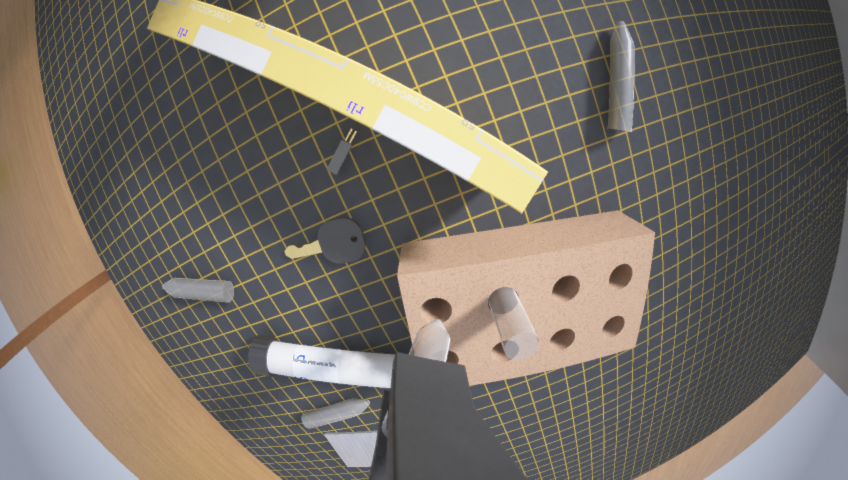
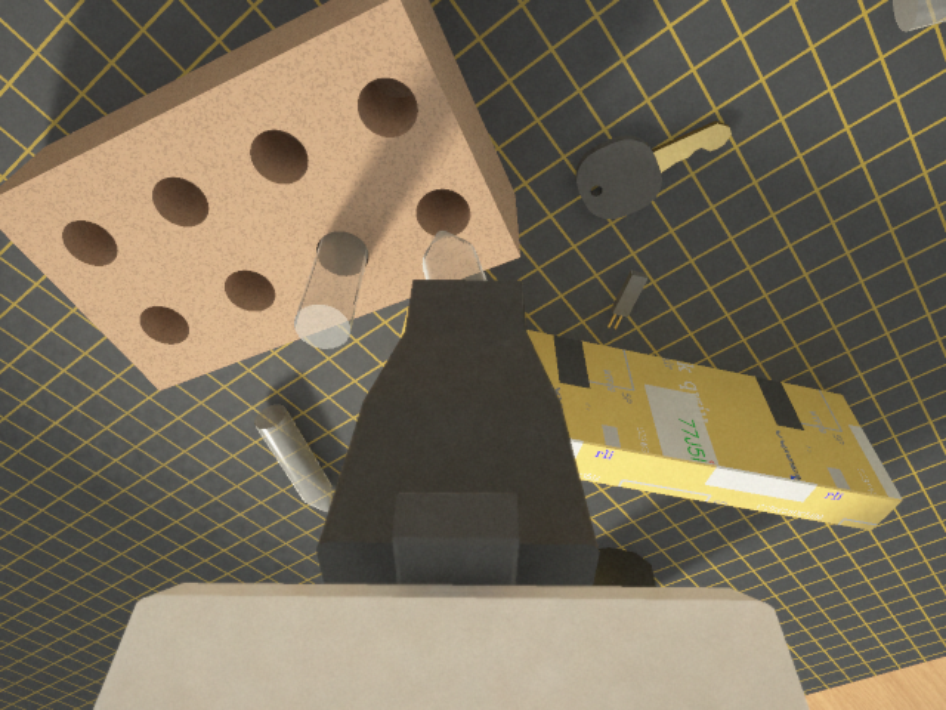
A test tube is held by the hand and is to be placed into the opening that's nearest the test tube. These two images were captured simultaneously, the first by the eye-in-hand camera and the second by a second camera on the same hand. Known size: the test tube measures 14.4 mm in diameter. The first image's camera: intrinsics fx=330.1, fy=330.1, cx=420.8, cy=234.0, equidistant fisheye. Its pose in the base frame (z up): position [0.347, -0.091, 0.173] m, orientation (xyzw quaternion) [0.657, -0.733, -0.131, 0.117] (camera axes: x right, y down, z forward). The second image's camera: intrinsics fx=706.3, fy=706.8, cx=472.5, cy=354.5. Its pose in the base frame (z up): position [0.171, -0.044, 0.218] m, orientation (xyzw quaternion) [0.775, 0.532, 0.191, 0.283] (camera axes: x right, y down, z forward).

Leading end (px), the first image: (437, 322)
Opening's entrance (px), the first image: (436, 311)
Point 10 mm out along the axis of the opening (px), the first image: (437, 323)
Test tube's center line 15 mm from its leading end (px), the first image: (432, 341)
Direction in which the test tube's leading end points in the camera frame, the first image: [0.19, -0.30, 0.94]
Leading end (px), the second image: (442, 236)
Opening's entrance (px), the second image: (443, 213)
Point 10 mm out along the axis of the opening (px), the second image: (441, 231)
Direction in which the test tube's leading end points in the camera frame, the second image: [-0.19, -0.63, 0.76]
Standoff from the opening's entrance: 10.7 mm
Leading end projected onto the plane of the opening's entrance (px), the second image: (443, 216)
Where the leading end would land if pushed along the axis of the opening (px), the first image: (436, 309)

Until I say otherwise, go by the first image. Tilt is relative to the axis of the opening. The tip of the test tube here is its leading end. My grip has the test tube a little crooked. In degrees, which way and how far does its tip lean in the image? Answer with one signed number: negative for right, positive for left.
-11°

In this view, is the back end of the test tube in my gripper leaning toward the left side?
Yes

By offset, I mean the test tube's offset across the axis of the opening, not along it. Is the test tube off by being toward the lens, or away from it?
Toward the lens, 0.9 mm.

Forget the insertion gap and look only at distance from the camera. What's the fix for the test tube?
Move it away from the camera.
